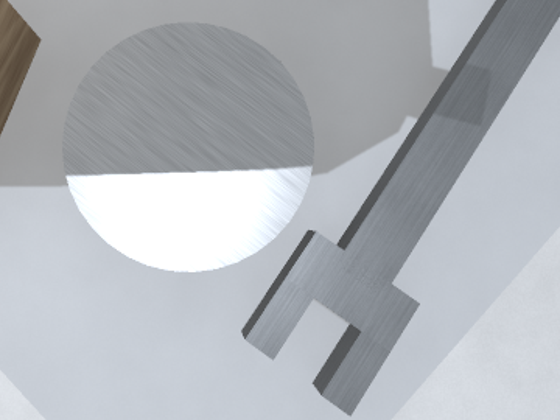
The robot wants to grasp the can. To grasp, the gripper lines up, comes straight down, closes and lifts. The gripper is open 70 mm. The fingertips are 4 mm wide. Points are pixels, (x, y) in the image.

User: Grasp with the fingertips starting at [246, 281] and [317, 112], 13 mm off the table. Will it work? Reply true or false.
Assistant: false
